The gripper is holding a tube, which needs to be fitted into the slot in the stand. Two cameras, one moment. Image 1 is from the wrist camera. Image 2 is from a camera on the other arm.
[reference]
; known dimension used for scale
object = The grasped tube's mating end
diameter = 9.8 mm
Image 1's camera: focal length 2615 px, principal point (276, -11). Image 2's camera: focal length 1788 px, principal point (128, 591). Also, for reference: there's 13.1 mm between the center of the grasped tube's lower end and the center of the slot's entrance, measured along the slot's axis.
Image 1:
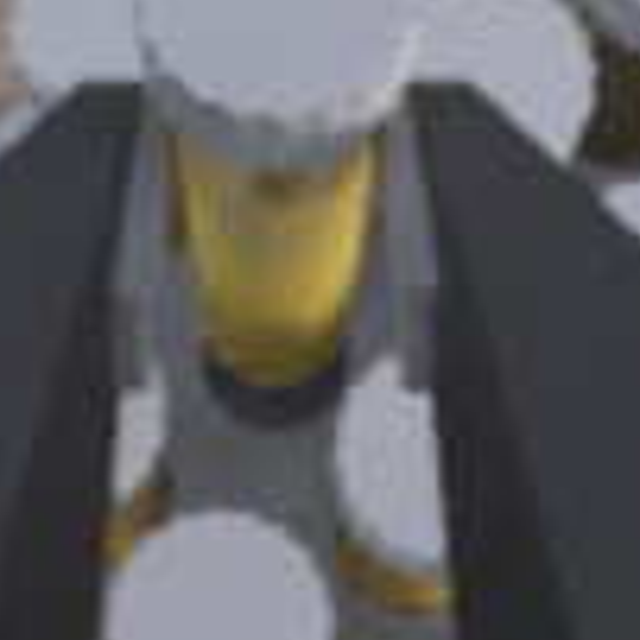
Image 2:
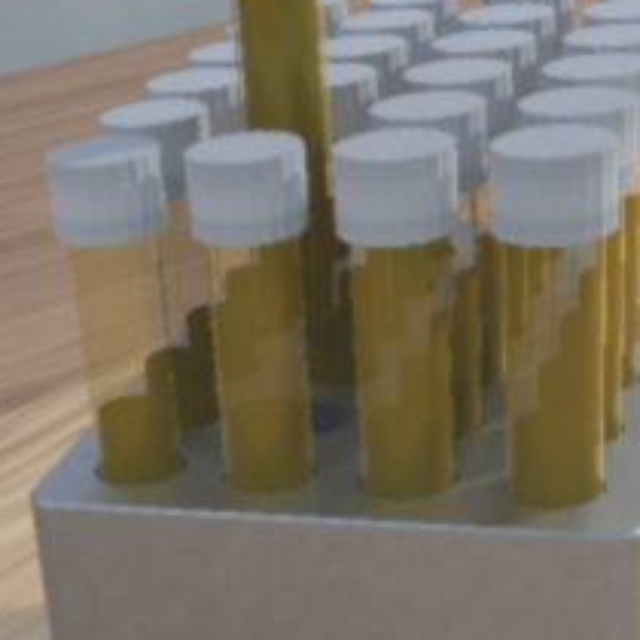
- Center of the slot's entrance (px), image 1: (275, 356)
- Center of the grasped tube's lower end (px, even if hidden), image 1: (275, 312)
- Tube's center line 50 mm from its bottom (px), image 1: (276, 87)
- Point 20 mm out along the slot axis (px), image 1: (275, 293)
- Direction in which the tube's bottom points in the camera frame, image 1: [0.00, 0.33, 0.94]
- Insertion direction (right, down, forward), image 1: [0.00, 0.33, 0.94]
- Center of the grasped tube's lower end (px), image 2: (299, 312)
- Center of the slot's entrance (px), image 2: (307, 418)
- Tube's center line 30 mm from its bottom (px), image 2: (280, 46)
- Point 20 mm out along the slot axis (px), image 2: (296, 255)
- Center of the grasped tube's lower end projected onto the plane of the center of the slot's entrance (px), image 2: (306, 418)
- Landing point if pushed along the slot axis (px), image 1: (275, 352)
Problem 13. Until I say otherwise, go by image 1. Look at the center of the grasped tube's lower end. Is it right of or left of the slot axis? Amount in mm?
0.0 mm
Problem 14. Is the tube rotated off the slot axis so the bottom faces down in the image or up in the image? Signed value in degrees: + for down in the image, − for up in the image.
0
